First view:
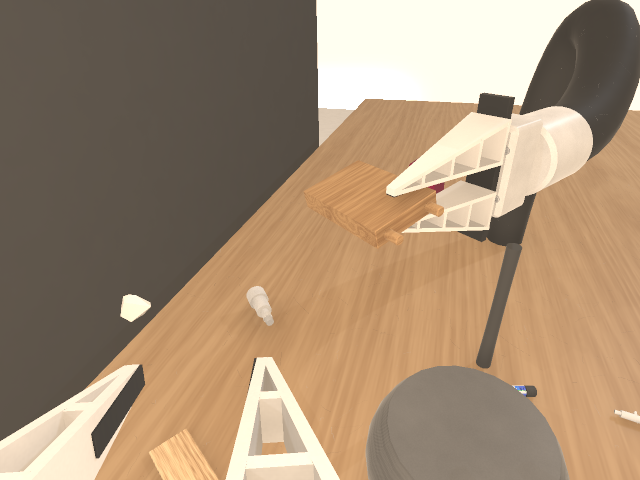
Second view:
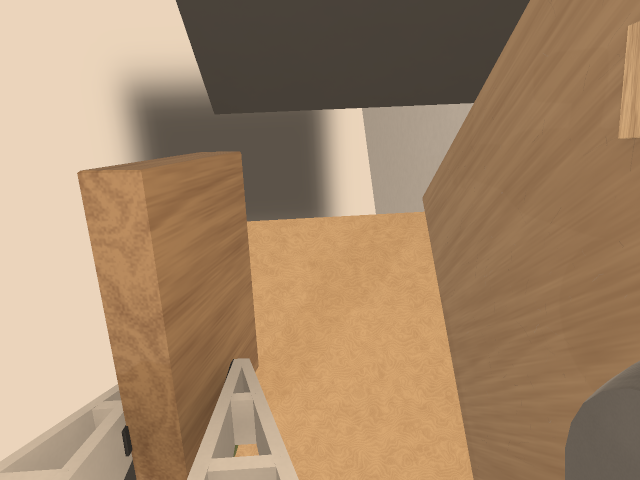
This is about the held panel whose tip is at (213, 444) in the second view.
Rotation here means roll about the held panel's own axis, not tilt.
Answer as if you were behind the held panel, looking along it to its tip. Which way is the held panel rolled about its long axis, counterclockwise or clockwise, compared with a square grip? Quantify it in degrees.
clockwise, 13.2°

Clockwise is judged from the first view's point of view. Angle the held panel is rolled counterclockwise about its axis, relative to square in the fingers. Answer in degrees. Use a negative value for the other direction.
13.2
